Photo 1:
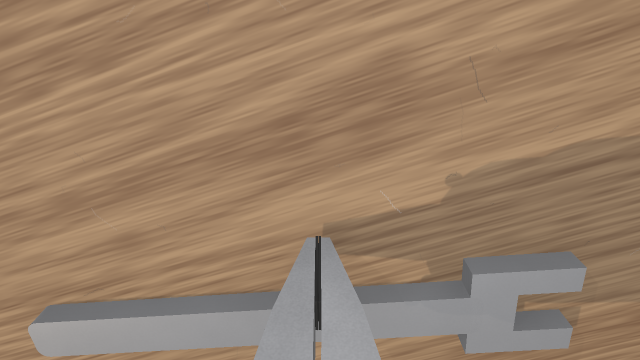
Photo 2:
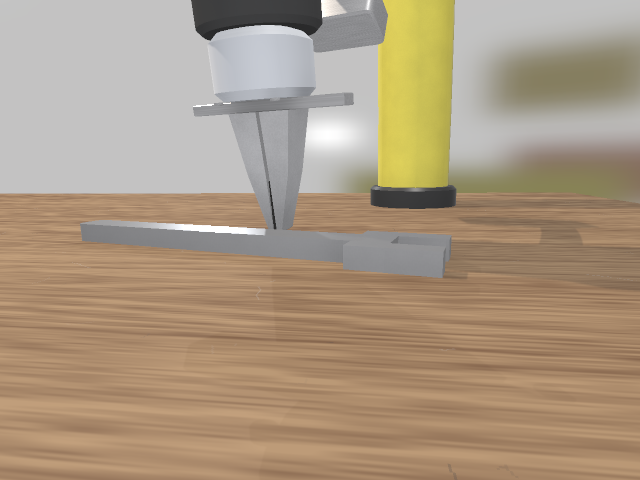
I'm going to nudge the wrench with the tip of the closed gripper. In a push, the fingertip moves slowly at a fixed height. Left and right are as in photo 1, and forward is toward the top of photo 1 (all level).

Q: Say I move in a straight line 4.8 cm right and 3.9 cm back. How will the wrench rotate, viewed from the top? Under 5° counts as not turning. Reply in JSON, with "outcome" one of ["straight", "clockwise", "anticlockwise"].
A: {"outcome": "clockwise"}

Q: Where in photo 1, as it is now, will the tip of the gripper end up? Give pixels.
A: (435, 329)

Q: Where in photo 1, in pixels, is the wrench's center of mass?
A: (323, 314)
